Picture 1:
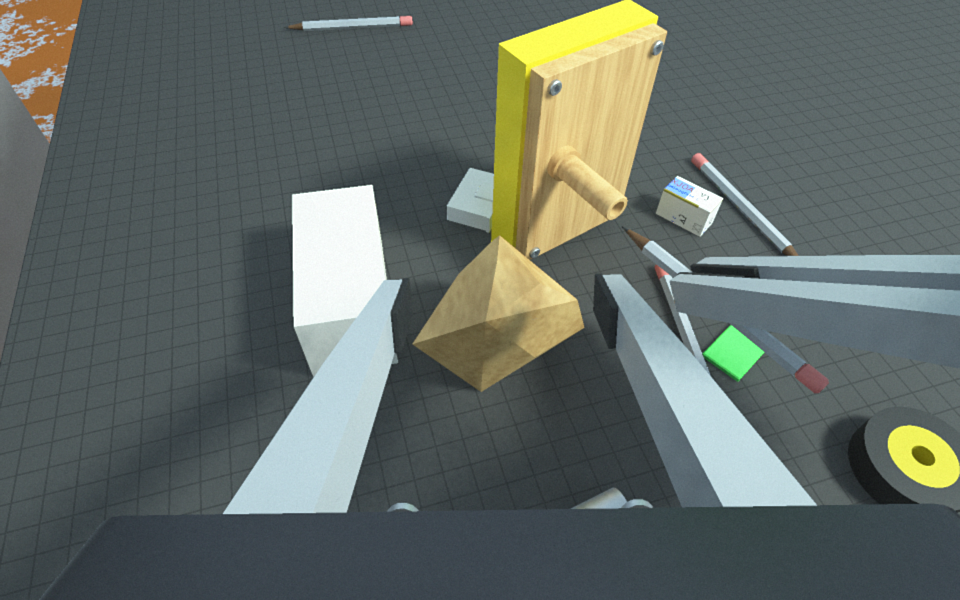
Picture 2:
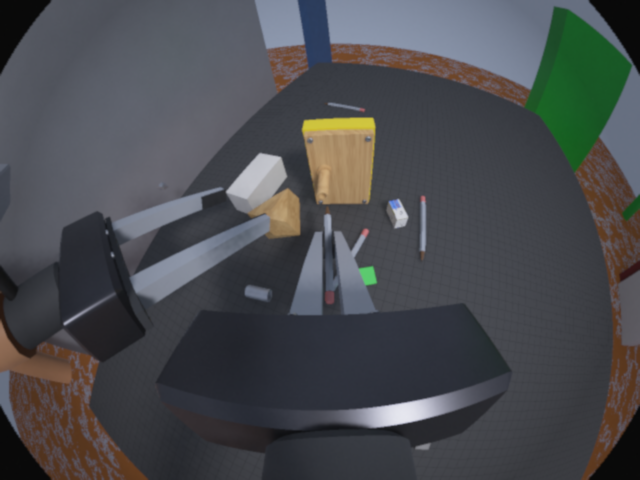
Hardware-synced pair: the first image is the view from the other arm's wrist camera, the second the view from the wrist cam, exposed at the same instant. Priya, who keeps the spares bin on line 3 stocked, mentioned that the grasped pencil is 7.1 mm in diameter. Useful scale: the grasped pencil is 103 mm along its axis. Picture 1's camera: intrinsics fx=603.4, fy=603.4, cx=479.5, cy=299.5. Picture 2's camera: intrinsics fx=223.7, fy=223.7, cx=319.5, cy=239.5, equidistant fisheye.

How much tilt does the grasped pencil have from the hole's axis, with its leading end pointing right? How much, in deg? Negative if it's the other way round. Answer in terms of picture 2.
-3.8
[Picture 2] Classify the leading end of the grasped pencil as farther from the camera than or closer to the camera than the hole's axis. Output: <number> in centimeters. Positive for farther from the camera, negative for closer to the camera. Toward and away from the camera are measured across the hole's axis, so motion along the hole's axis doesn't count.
1.0
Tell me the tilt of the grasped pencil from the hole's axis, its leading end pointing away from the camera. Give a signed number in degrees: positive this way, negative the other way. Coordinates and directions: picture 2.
-0.7
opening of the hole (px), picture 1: [617, 209]
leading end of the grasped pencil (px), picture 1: [622, 226]
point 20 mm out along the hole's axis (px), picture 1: [649, 236]
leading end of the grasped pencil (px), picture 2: [327, 204]
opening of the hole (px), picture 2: [322, 195]
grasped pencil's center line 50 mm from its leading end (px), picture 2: [328, 246]
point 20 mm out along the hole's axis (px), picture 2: [321, 211]
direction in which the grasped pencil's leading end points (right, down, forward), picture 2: [-0.01, -0.88, 0.48]
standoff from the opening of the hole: 0.2 cm
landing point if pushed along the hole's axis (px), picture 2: [327, 202]
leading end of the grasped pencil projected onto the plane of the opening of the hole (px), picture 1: [618, 223]
